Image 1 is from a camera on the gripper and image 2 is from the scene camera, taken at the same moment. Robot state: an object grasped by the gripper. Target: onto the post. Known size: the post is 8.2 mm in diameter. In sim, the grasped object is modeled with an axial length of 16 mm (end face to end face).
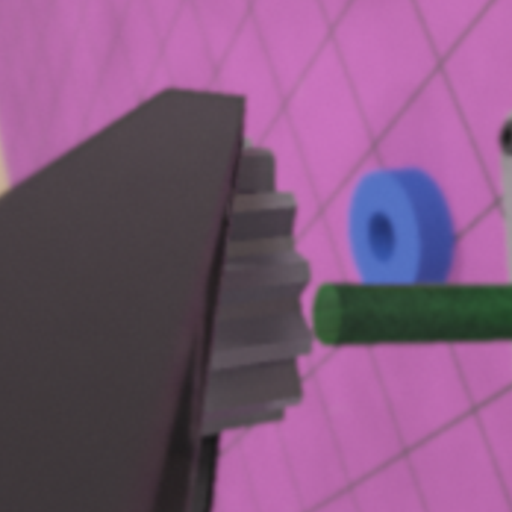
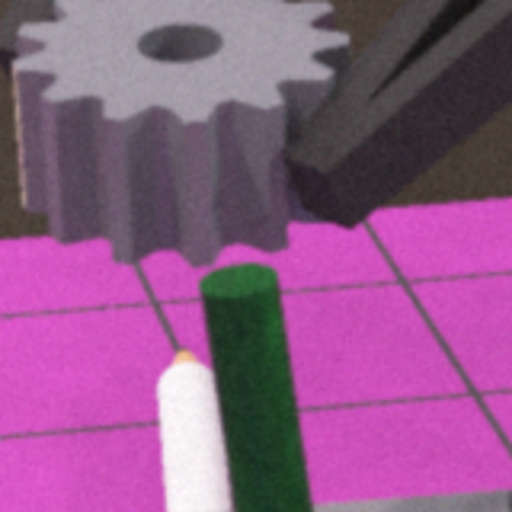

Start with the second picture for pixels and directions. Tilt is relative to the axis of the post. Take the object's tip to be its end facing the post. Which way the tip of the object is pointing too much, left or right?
It points too much to the left.
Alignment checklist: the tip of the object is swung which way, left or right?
left
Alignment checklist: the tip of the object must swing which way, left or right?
right
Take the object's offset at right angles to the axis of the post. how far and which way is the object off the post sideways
3.6 mm left
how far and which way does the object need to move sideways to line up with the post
3.6 mm right
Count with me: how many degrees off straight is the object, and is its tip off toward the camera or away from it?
6.9 degrees, away from the camera.
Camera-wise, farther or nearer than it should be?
Farther
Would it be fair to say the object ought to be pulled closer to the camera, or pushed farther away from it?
pulled
